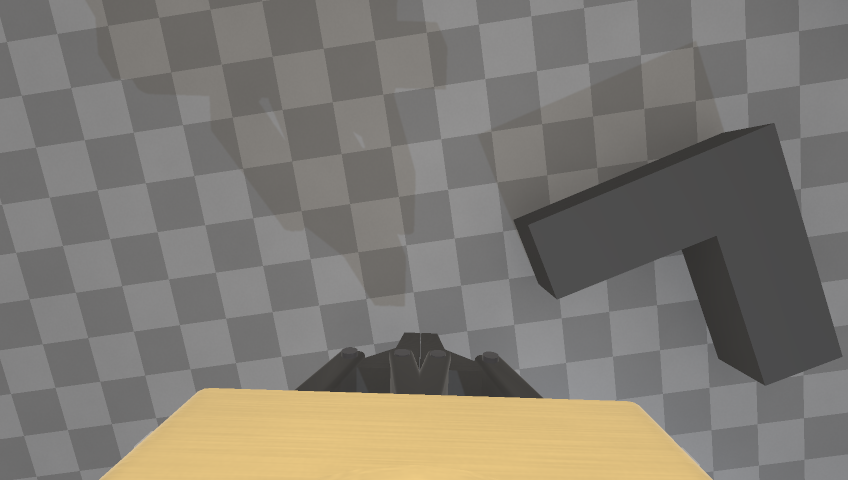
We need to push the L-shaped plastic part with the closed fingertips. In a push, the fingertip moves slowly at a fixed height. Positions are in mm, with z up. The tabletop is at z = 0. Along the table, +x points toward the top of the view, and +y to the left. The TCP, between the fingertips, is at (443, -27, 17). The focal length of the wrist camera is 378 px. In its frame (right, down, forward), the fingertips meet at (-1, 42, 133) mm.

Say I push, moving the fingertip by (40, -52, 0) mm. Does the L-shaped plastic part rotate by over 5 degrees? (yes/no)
yes

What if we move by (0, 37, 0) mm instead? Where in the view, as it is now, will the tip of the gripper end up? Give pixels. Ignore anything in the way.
(314, 359)

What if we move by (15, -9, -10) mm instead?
(443, 310)

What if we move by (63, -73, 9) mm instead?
(660, 177)

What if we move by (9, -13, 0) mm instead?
(457, 335)
